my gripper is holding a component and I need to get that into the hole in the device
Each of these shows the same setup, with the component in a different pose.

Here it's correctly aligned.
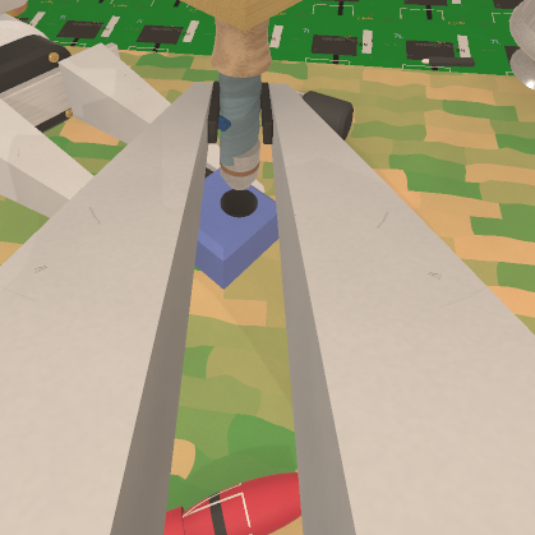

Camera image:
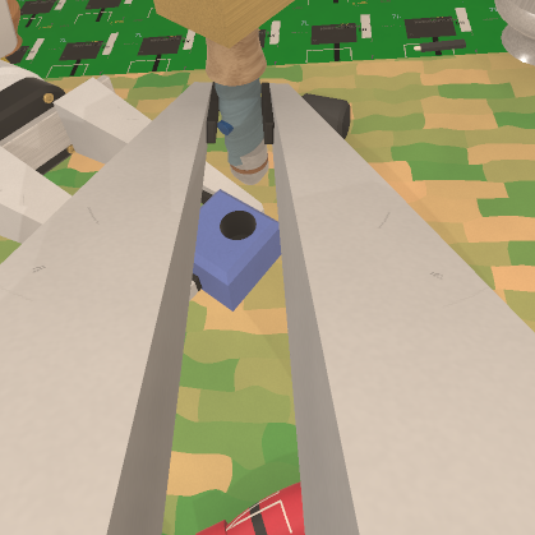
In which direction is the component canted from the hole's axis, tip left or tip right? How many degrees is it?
0°
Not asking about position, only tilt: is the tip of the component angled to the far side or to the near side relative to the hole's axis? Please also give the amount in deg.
5° to the far side
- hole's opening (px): (238, 224)
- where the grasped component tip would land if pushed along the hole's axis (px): (255, 214)

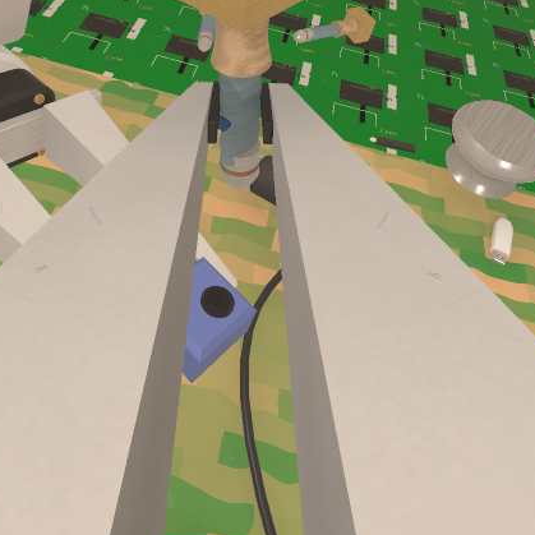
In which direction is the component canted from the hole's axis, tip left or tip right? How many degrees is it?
13° right
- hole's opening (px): (217, 301)
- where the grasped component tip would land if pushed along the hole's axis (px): (207, 272)

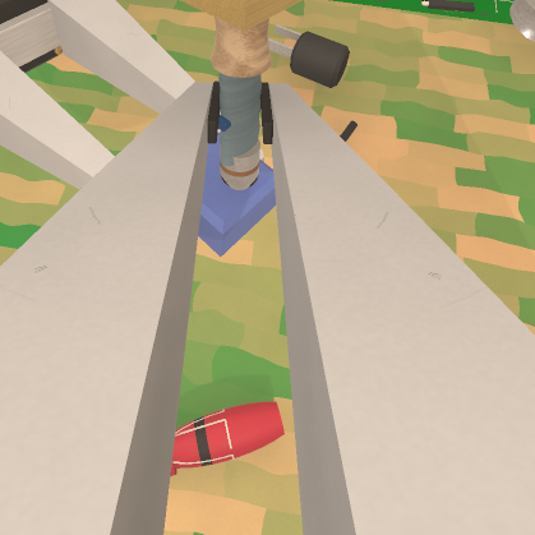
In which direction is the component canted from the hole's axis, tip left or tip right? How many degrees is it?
4° right
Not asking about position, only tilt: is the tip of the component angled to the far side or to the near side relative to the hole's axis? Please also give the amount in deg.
10° to the near side
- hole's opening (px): (239, 172)
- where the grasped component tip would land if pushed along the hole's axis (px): (239, 183)

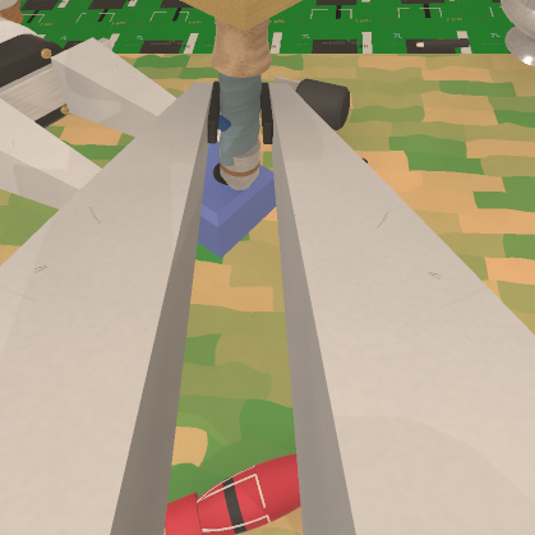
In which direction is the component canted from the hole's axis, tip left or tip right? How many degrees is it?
3° left
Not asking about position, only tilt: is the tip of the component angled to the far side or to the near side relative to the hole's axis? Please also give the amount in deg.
2° to the far side
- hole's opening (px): (231, 171)
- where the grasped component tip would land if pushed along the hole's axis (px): (239, 184)

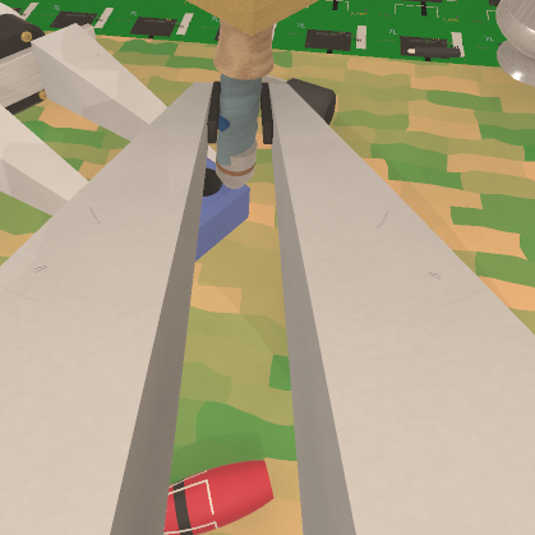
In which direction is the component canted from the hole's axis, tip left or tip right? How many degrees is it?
2° left
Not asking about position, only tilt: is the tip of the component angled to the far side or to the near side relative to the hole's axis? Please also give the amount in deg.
1° to the far side
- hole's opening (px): (203, 181)
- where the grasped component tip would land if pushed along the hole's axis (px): (233, 182)

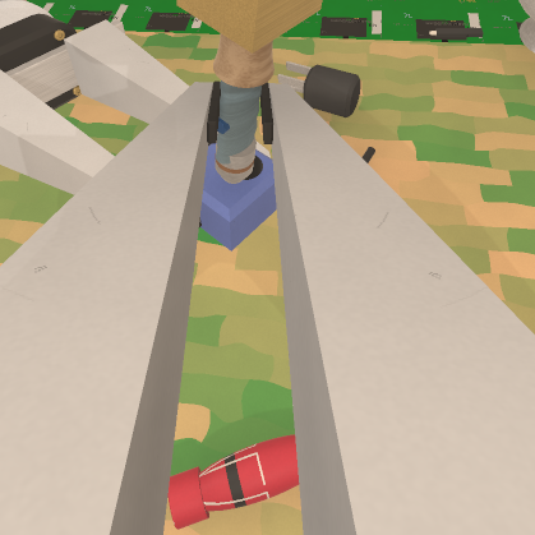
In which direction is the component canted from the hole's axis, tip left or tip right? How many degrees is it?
5° left
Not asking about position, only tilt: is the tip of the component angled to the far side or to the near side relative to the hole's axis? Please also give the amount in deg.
6° to the far side
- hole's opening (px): (244, 166)
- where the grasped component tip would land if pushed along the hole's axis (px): (233, 176)

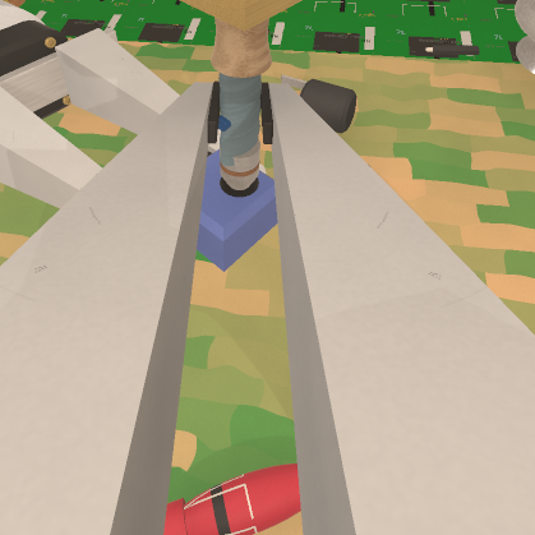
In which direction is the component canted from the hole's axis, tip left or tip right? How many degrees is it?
0°
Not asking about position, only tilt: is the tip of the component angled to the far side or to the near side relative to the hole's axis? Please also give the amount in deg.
0°
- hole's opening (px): (239, 182)
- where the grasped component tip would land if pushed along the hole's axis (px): (239, 182)
